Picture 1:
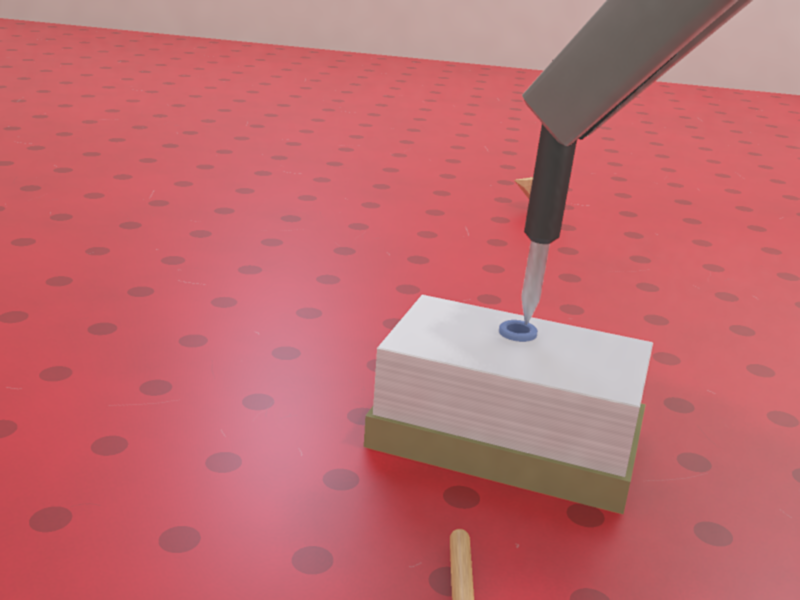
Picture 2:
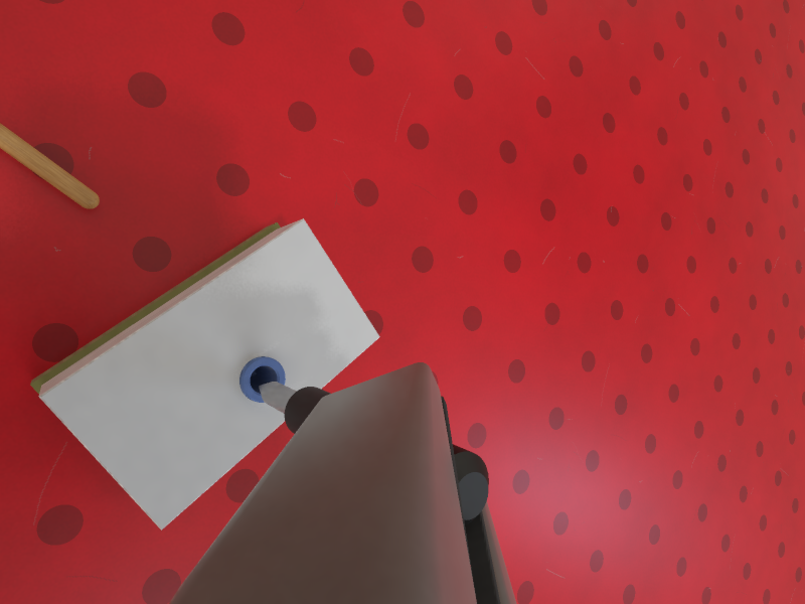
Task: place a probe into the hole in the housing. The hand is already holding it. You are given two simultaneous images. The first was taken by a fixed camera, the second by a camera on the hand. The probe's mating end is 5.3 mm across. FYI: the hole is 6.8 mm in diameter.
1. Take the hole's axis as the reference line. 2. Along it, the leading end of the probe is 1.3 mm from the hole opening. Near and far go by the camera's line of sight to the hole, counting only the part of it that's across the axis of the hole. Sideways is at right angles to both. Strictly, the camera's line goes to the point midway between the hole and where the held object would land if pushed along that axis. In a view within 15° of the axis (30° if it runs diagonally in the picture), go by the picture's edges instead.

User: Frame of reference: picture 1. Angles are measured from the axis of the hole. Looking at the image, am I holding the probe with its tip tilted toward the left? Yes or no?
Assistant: Yes

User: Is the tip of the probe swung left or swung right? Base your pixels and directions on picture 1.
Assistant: It's swung left.

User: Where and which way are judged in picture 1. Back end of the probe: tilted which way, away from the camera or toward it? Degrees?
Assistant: Away from the camera, 4°
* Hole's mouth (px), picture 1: (518, 327)
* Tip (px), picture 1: (526, 324)
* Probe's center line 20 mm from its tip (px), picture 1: (537, 257)
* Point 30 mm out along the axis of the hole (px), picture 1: (532, 228)
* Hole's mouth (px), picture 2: (264, 379)
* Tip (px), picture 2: (260, 386)
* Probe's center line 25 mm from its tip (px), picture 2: (304, 409)
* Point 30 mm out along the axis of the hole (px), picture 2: (314, 395)
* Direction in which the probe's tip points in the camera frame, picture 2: [-0.57, -0.04, 0.82]
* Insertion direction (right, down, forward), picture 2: [-0.54, 0.03, 0.84]
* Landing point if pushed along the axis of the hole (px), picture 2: (258, 386)
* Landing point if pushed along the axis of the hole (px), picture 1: (525, 328)

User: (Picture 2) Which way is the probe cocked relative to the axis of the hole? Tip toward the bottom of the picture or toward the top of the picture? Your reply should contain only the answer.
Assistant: Up
